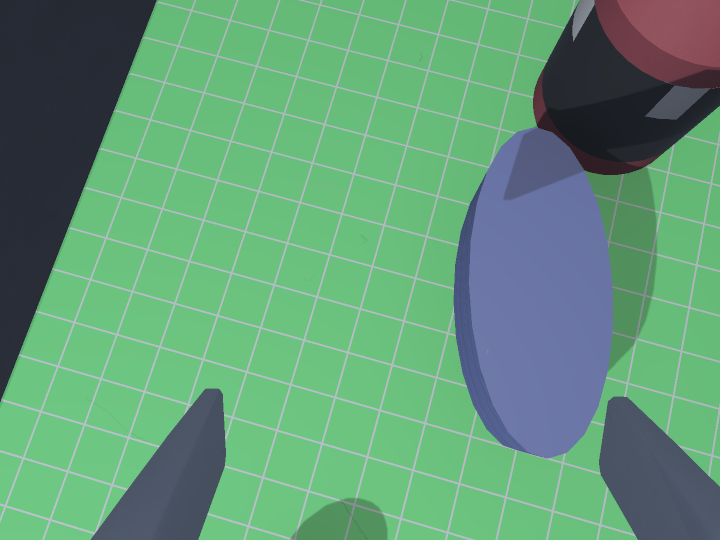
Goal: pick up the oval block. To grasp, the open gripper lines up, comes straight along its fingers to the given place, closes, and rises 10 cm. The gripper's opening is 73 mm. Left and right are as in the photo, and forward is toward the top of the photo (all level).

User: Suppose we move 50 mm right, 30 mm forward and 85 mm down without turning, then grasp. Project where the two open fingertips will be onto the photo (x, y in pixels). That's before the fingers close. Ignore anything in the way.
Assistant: (433, 325) and (655, 329)

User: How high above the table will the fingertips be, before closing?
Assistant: 48 mm

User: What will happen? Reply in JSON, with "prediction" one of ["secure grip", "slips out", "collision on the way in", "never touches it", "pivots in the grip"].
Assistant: {"prediction": "never touches it"}

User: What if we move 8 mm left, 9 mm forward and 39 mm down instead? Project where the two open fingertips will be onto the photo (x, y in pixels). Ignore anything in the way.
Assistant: (224, 384) and (511, 390)

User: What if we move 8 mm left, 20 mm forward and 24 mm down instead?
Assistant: (216, 333) and (527, 339)

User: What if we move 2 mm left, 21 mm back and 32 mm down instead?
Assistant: (241, 511) and (553, 518)

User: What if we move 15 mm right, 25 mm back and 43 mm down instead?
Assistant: (315, 522) and (607, 529)

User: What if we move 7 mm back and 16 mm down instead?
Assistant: (238, 457) and (578, 464)

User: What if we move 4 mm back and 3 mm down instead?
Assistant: (226, 447) and (599, 455)

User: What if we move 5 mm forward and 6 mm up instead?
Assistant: (218, 398) and (612, 405)
